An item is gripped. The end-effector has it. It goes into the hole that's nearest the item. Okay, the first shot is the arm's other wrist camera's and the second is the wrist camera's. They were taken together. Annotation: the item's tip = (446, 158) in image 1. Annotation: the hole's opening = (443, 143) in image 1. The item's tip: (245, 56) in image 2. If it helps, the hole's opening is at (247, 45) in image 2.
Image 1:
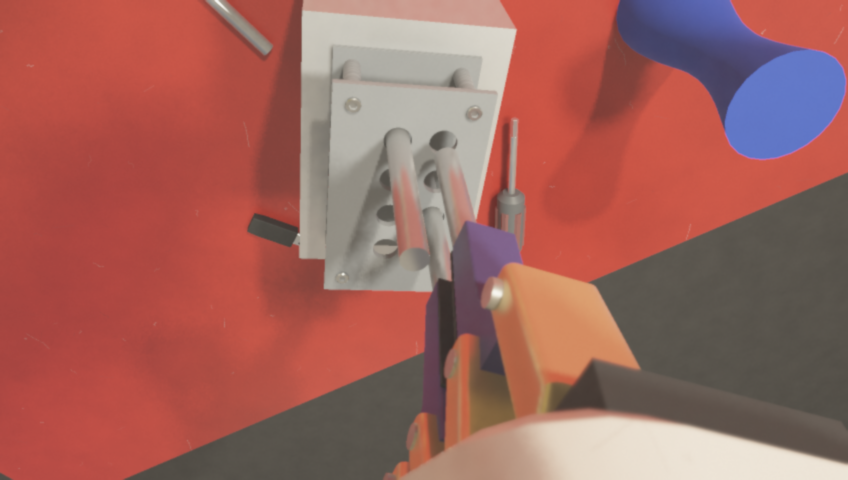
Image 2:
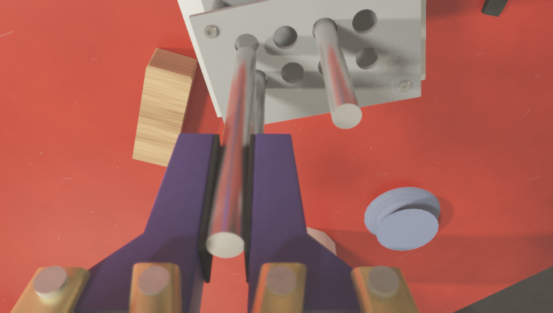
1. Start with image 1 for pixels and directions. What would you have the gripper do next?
It's lined up and straight, so push it straight in.
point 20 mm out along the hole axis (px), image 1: (453, 183)
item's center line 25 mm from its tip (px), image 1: (459, 213)
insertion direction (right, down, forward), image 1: [-0.10, -0.61, 0.78]
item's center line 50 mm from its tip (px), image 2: (234, 158)
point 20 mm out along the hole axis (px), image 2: (243, 74)
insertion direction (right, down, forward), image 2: [-0.01, -0.61, 0.79]
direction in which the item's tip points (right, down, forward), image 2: [-0.01, -0.62, 0.79]
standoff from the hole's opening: 8 mm
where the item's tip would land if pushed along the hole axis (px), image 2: (247, 46)
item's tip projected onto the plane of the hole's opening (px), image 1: (442, 143)
